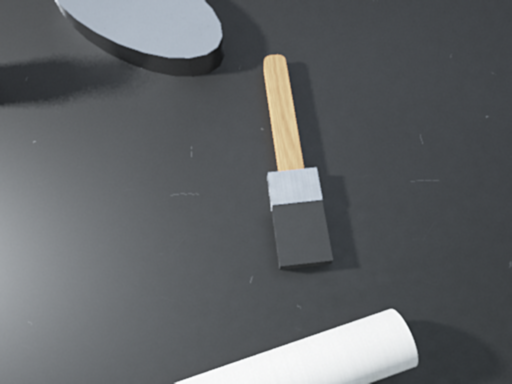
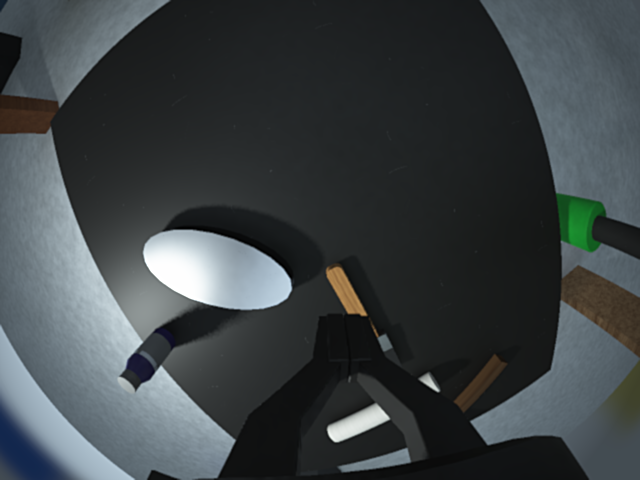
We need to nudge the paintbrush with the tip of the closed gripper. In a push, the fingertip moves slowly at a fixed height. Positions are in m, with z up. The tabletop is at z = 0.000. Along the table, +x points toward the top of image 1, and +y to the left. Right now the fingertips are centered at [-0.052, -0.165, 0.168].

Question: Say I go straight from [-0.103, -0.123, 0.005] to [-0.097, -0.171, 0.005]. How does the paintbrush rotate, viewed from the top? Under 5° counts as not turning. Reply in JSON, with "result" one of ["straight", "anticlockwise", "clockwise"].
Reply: {"result": "clockwise"}
